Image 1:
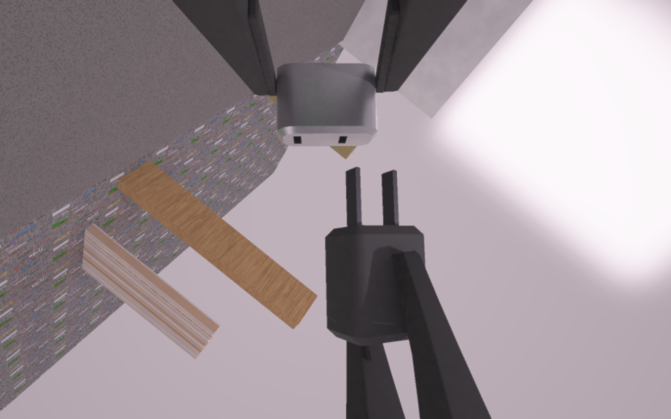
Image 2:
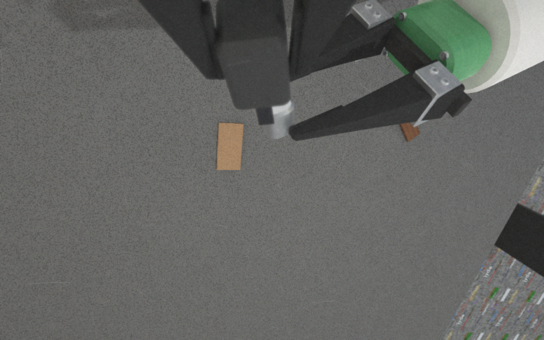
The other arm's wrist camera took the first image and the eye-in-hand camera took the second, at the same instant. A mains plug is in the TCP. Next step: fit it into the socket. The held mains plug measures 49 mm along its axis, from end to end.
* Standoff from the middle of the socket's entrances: 7.0 mm

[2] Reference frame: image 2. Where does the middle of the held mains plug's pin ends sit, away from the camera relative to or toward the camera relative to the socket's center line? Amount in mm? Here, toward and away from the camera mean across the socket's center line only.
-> Toward, 17.2 mm

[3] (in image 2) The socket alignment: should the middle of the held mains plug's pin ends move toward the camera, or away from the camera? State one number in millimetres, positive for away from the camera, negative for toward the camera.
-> 17.2
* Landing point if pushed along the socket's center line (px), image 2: x=267, y=120

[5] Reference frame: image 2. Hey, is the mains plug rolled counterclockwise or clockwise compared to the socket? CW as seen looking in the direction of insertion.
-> Clockwise

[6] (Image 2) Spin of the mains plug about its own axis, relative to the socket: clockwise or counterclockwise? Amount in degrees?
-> Clockwise, 23 degrees
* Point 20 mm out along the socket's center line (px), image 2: x=264, y=57
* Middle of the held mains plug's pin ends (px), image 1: x=371, y=170
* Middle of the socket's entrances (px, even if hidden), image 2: x=267, y=88

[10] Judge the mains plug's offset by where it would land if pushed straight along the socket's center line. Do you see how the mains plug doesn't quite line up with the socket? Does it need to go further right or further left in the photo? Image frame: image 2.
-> It needs to go further right.

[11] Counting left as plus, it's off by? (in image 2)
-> 2.1 mm
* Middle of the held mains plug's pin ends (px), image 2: x=265, y=110
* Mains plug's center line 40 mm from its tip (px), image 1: x=375, y=305
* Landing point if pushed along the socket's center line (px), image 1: x=370, y=147
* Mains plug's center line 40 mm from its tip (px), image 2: x=253, y=38
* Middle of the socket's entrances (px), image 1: x=320, y=139
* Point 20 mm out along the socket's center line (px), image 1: x=321, y=210
